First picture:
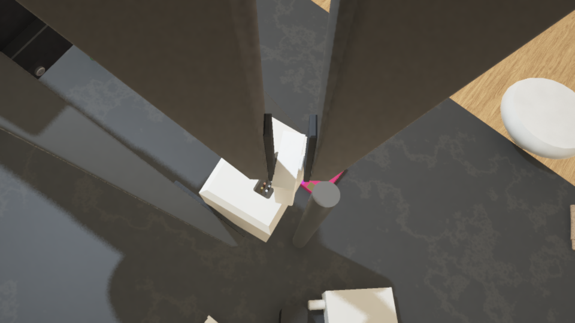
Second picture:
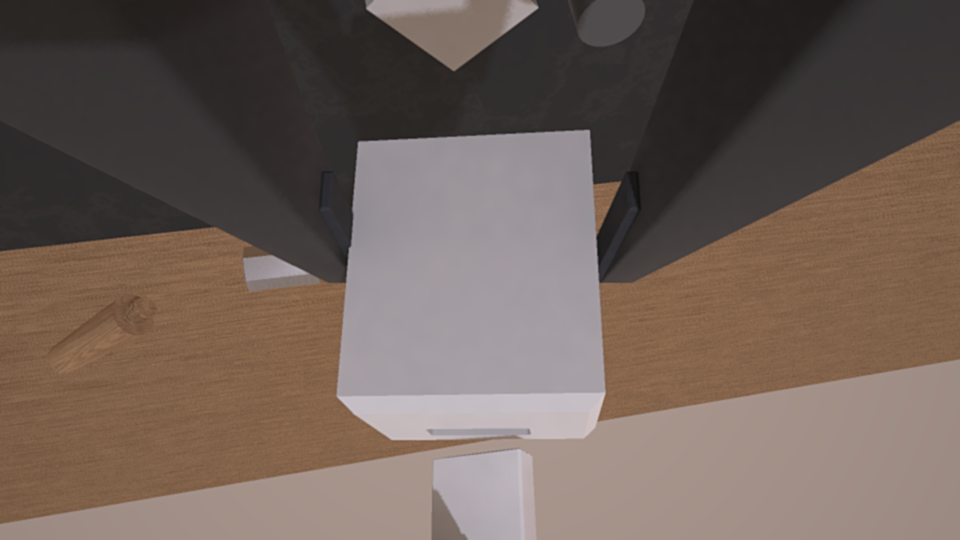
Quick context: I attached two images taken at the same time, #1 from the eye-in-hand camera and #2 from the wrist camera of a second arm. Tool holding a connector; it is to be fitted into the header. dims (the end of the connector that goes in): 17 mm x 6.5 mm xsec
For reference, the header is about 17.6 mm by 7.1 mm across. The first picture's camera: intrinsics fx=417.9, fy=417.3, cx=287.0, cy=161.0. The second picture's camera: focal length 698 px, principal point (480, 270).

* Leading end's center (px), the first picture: (288, 182)
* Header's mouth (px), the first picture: (272, 175)
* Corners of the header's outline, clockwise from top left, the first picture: (276, 150), (292, 160), (268, 199), (252, 190)
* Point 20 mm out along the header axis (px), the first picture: (275, 161)
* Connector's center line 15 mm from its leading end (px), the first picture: (288, 169)
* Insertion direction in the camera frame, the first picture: [-0.09, 0.24, 0.97]
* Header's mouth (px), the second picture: (479, 432)
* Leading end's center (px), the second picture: (482, 457)
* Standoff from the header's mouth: 3 mm
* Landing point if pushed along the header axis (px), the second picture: (482, 437)
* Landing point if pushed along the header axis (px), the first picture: (287, 183)
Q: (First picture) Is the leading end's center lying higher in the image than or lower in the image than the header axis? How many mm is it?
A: 3 mm lower
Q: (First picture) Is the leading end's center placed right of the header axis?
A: Yes
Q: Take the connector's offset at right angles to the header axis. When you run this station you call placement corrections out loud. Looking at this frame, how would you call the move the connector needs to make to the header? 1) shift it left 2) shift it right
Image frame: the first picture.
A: 1
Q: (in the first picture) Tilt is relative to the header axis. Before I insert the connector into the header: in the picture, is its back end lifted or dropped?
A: Lifted
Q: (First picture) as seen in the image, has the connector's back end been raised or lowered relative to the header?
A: it's been raised.
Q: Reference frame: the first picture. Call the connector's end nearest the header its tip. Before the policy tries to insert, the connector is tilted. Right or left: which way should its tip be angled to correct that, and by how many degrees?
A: Left, 5 degrees
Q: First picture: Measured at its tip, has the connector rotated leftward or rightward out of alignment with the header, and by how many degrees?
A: Rightward, 5°
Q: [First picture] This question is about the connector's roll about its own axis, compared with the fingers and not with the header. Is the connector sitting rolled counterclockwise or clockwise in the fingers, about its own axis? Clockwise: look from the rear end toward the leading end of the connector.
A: Clockwise
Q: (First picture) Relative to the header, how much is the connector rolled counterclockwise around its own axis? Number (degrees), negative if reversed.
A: 18
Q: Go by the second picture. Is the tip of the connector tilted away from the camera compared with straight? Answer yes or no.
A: yes
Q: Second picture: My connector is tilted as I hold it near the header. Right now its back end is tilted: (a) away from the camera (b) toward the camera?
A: b
